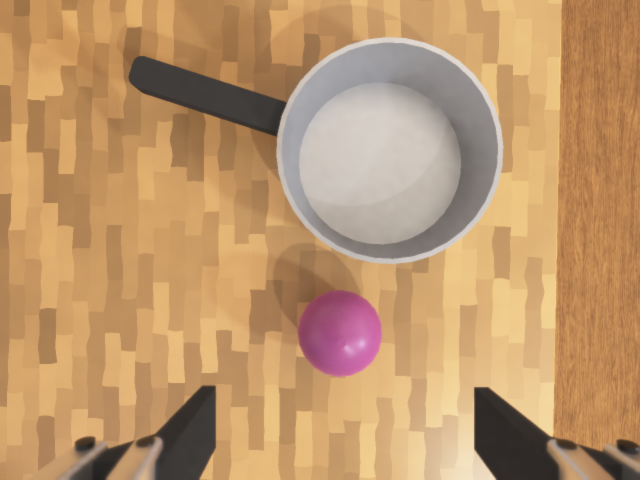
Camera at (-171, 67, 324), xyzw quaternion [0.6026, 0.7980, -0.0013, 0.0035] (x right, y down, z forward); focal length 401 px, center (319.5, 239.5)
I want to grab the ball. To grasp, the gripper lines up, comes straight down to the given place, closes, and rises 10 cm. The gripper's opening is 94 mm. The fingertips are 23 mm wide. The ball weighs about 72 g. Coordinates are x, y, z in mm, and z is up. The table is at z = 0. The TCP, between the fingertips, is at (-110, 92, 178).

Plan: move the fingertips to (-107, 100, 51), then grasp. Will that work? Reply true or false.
false
